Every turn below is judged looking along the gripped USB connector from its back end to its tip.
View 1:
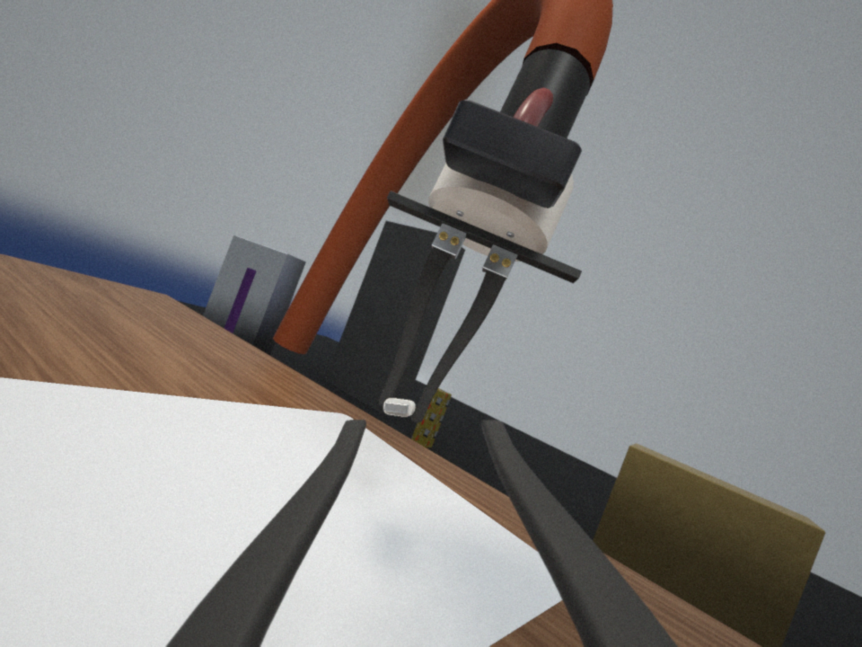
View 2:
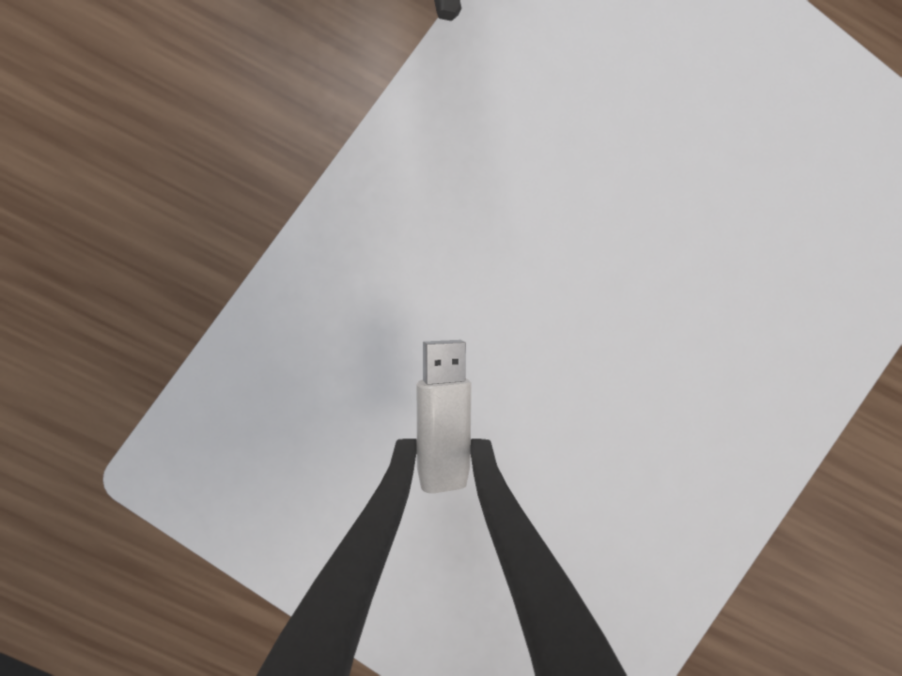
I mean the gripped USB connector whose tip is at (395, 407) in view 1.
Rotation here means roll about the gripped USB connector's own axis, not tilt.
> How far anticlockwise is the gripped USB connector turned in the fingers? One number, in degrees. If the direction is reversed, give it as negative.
-18
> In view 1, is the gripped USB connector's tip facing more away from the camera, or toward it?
Toward
